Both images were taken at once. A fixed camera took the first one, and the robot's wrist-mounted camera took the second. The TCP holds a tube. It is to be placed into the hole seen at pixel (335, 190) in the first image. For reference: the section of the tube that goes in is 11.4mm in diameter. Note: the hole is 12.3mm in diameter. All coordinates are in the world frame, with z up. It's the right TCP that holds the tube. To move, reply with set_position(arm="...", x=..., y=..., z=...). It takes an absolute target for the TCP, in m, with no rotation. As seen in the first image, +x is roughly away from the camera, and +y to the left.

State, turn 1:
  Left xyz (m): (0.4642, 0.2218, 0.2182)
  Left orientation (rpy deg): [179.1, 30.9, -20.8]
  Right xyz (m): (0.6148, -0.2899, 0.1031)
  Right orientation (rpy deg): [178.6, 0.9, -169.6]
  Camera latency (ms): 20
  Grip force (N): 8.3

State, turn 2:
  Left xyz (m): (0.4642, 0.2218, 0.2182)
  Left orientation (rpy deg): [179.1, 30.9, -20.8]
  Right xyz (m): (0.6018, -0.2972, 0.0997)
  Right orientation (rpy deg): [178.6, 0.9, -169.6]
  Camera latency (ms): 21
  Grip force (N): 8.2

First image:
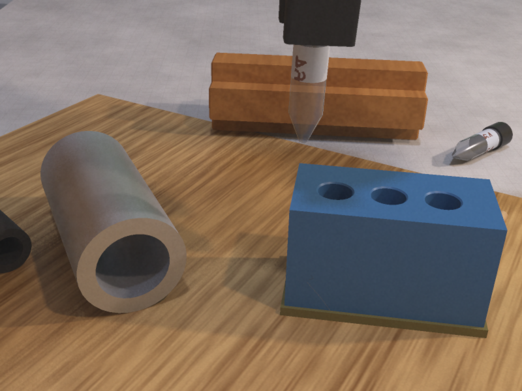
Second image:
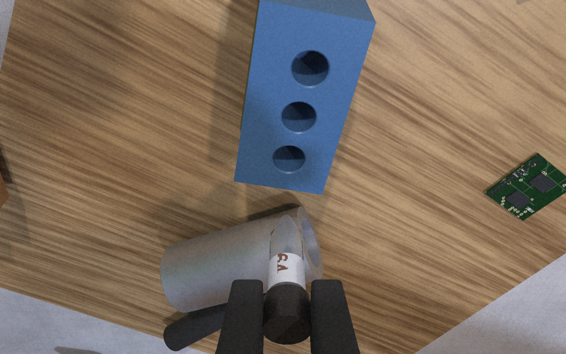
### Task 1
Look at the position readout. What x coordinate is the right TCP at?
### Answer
0.6018

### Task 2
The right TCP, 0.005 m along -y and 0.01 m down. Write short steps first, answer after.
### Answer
Now at (0.6018, -0.2972, 0.0997)
Move by (0.0000, -0.0050, -0.0100)
x: 0.6018 + 0.0000 = 0.6018
y: -0.2972 - 0.0050 = -0.3022
z: 0.0997 - 0.0100 = 0.0897
=> set_position(arm="right", x=0.6018, y=-0.3022, z=0.0897)

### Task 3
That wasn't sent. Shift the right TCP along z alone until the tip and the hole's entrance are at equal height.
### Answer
set_position(arm="right", x=0.6018, y=-0.2972, z=0.0811)
